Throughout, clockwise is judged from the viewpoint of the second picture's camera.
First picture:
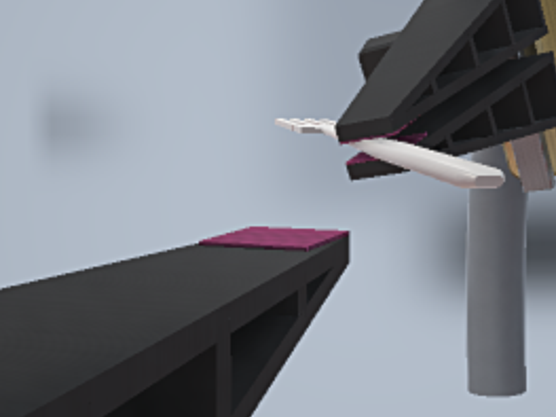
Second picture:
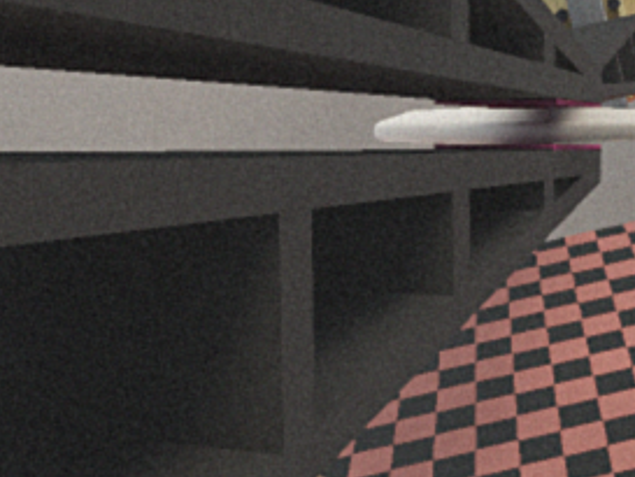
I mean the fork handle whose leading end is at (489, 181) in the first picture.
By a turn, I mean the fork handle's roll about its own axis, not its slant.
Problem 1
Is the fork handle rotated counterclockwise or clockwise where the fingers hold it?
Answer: counterclockwise

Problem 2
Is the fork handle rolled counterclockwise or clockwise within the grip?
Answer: counterclockwise
